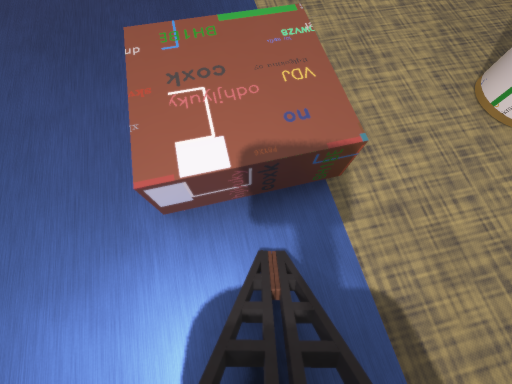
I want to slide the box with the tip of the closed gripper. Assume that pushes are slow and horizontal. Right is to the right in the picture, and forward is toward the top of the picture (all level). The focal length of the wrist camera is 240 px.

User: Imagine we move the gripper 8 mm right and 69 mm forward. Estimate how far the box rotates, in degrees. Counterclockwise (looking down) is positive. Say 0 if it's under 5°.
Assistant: 17
